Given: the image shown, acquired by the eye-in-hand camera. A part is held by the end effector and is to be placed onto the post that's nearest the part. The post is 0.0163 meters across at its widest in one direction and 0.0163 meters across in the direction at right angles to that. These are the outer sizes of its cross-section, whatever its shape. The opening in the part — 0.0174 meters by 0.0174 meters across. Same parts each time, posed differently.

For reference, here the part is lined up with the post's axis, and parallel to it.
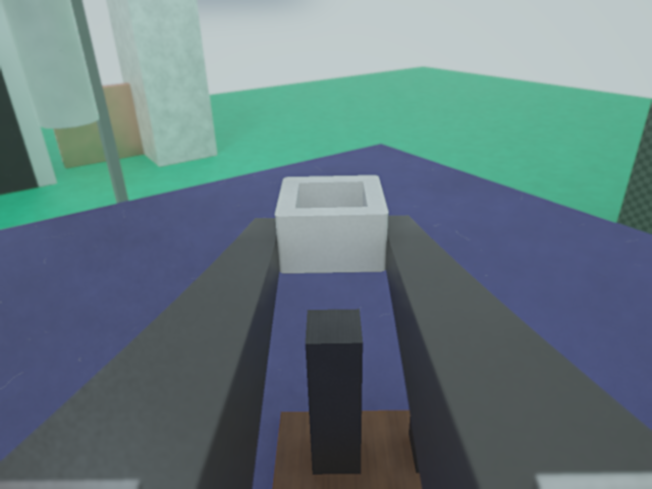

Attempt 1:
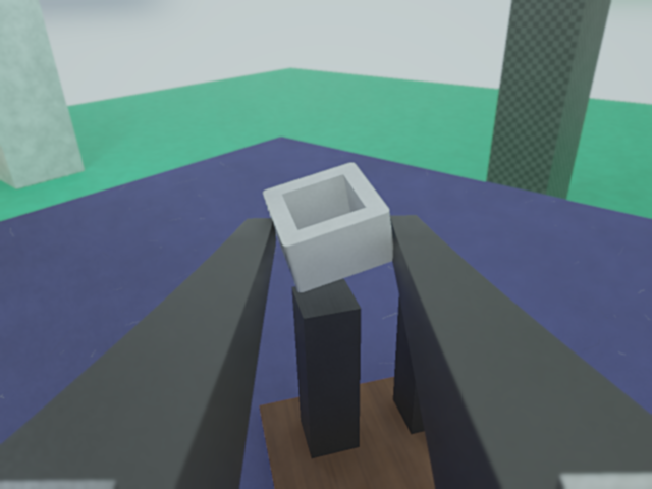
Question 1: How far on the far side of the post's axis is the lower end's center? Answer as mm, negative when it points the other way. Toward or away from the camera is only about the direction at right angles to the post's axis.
1.1

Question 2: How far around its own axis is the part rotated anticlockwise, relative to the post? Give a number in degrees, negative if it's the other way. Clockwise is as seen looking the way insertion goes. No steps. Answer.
1

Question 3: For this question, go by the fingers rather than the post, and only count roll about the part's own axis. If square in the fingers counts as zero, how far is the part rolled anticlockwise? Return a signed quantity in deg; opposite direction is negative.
17

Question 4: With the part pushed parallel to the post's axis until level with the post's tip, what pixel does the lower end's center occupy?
(333, 294)

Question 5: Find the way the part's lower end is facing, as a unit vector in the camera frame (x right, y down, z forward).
[0.18, 0.75, 0.63]

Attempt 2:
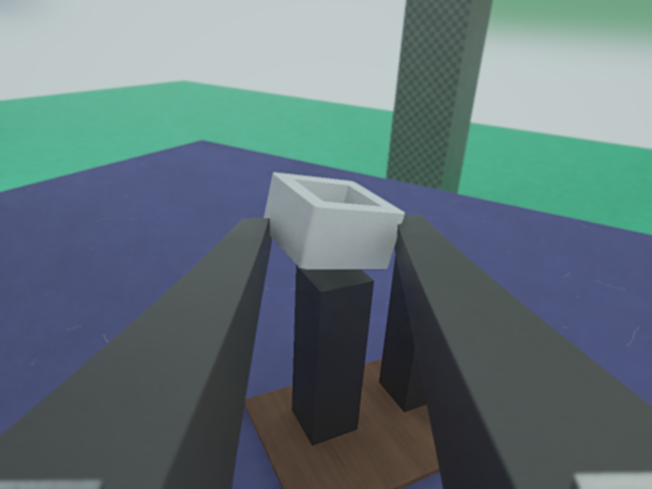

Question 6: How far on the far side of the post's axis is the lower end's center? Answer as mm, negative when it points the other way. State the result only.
-2.0

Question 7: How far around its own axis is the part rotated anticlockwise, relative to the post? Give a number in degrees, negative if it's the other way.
1

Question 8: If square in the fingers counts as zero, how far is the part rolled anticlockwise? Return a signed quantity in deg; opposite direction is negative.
29

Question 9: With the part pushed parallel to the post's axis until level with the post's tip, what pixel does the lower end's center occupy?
(321, 275)

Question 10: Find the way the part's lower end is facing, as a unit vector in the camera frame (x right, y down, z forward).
[-0.23, 0.91, 0.34]

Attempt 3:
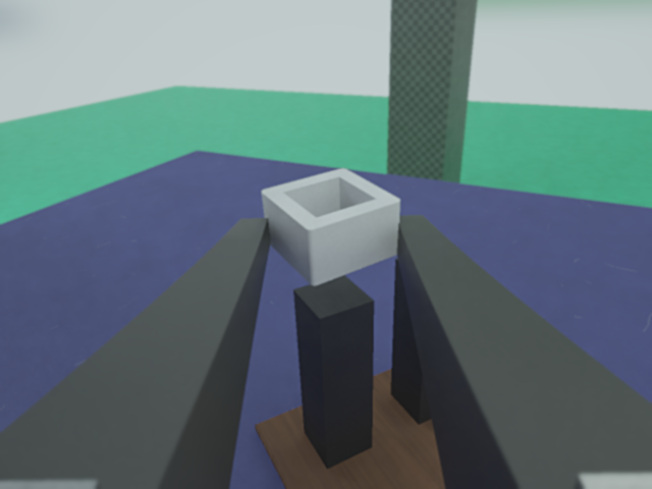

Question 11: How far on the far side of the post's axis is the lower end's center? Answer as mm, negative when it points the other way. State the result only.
5.0

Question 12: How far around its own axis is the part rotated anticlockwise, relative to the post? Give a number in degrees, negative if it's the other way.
3

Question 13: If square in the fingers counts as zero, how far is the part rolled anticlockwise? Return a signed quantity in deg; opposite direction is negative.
31

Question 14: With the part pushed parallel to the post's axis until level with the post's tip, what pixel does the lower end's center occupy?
(332, 285)

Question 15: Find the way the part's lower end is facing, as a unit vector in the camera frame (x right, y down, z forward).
[0.04, 0.86, 0.51]

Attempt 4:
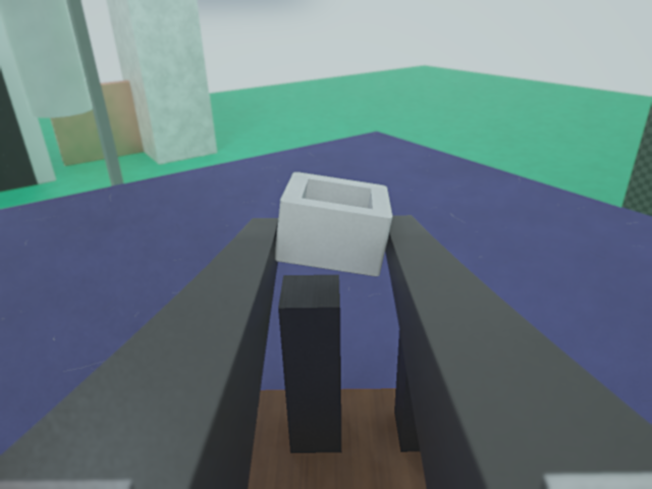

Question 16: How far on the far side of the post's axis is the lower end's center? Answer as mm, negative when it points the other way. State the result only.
2.8

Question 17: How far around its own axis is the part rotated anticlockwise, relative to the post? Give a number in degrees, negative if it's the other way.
-4

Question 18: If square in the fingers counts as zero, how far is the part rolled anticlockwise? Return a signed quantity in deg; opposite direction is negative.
-3

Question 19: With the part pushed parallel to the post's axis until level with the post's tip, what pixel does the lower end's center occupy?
(330, 284)

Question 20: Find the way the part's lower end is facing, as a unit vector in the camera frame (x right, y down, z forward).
[-0.14, 0.91, 0.40]

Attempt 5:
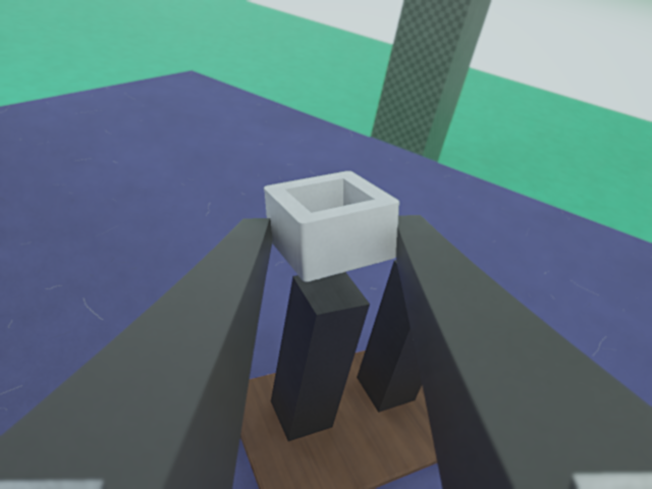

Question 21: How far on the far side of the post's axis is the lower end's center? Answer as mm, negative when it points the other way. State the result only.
3.6

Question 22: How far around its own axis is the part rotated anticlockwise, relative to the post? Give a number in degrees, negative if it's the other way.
-1

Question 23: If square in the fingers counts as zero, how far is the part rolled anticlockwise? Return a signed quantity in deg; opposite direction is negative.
26

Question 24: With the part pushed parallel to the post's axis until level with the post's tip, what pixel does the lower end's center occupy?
(322, 279)

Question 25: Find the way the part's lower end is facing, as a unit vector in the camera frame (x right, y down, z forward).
[0.02, 0.88, 0.47]

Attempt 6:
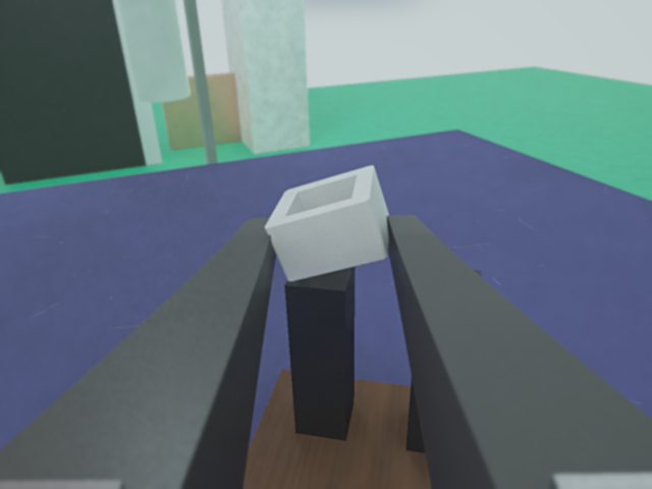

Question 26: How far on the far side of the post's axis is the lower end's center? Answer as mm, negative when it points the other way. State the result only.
1.0

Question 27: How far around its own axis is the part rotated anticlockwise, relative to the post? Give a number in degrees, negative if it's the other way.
5

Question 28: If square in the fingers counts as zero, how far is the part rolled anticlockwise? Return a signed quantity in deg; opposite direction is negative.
-8

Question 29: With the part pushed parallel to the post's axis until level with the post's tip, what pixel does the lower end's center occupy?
(341, 269)

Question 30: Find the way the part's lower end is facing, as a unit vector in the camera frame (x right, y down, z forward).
[0.33, 0.86, 0.39]

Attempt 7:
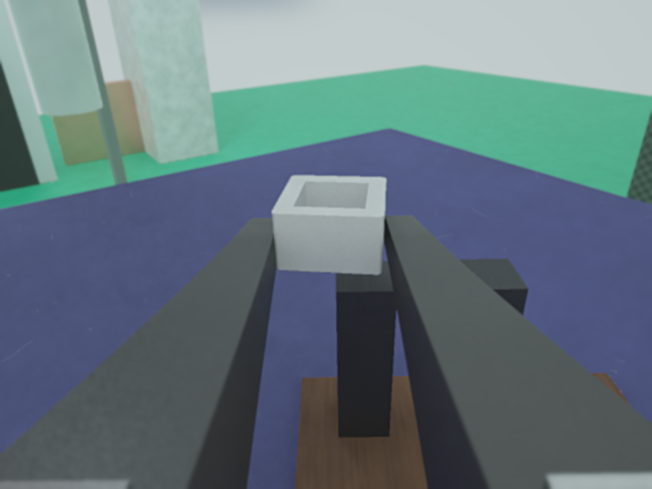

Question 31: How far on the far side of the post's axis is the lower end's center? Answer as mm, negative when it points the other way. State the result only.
-1.2

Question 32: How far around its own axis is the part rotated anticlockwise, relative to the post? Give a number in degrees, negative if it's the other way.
-7

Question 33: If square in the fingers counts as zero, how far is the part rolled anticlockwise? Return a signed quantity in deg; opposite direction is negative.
-7

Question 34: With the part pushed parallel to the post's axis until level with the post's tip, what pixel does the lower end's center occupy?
(334, 277)

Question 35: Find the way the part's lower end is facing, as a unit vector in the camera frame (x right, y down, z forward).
[0.02, 0.88, 0.47]
